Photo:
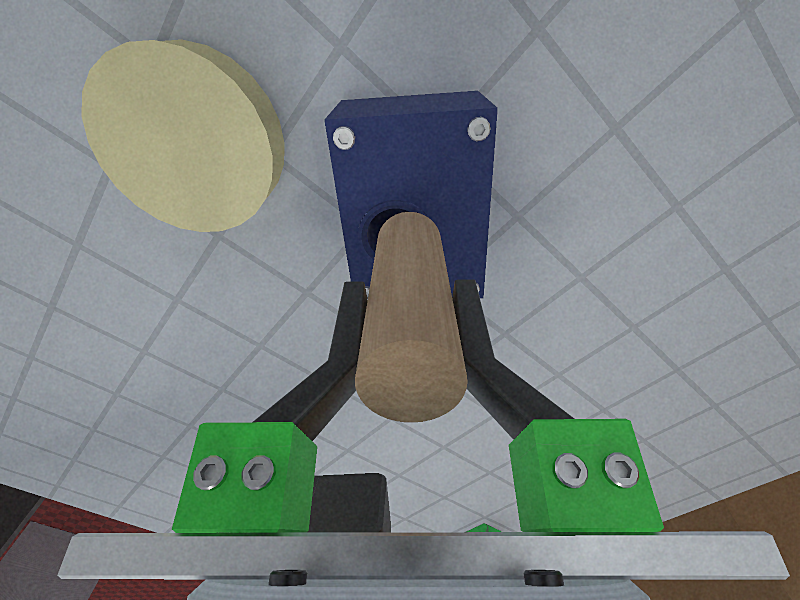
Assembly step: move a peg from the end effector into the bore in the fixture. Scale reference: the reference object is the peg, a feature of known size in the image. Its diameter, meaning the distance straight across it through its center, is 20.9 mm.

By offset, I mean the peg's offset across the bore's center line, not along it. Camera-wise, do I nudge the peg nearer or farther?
farther

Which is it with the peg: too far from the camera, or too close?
Too close to the camera, 4.5 mm.

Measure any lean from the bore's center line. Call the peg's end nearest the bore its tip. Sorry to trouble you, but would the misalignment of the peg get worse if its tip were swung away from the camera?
Yes

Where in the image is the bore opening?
(395, 238)

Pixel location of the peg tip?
(409, 242)

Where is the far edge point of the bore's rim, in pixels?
(395, 263)

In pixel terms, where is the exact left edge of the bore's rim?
(366, 237)

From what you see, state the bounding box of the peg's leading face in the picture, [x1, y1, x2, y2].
[377, 211, 440, 270]

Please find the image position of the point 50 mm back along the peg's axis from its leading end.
(410, 334)

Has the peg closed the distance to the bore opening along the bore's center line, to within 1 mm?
No

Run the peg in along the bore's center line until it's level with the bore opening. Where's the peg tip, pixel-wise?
(408, 226)

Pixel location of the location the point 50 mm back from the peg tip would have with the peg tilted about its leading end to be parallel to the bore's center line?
(411, 344)

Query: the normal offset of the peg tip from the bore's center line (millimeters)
6.4 mm
